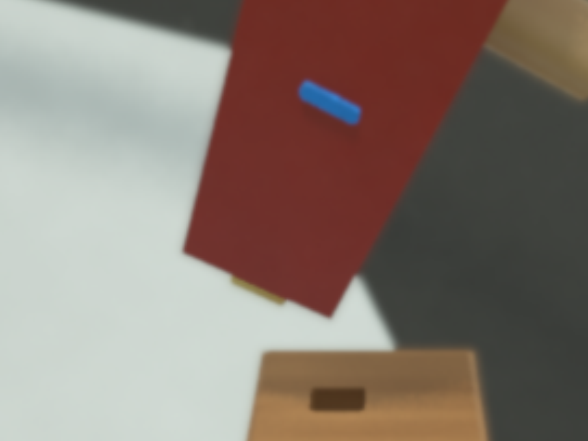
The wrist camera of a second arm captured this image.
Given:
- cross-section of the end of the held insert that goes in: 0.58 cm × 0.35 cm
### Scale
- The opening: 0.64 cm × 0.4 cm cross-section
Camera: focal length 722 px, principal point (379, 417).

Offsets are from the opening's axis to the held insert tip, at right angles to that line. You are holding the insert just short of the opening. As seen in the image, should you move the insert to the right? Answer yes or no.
Yes

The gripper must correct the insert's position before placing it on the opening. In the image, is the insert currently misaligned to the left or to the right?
To the left

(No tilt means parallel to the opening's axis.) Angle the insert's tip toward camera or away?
toward

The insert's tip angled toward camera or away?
away

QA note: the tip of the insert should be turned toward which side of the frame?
Right

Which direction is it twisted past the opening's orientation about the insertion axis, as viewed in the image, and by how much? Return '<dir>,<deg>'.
clockwise,10.2

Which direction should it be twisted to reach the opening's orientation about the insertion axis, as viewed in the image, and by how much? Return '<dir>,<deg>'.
counterclockwise,10.2
